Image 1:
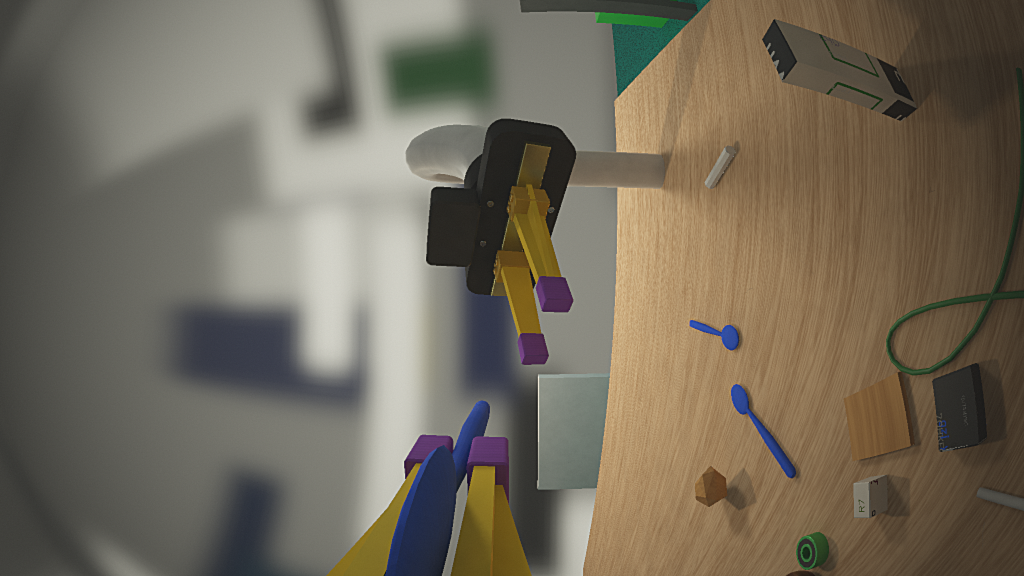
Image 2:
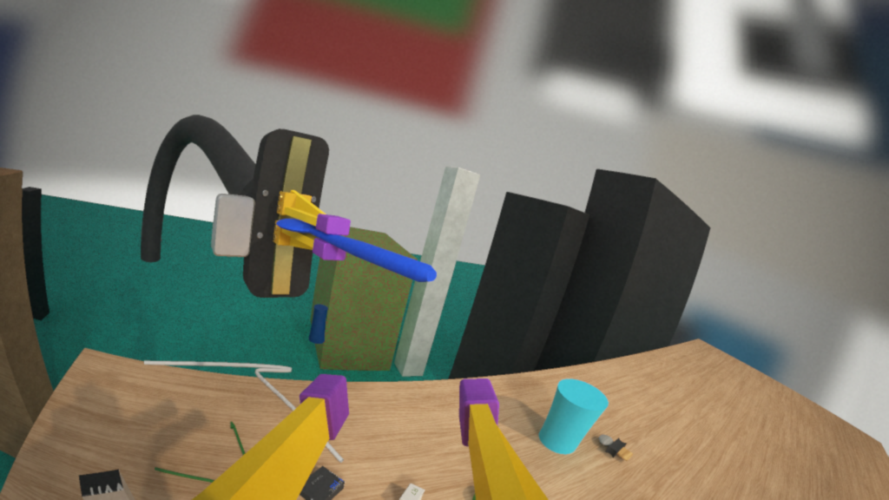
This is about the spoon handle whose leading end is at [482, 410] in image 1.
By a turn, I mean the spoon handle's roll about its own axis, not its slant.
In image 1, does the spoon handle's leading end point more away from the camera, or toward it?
Away

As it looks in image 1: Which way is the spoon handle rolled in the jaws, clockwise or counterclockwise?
Clockwise

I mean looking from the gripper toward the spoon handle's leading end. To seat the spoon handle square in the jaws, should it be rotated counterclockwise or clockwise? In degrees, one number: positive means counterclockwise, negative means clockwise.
6

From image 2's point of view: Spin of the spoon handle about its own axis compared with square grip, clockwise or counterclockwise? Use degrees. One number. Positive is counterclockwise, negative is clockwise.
6
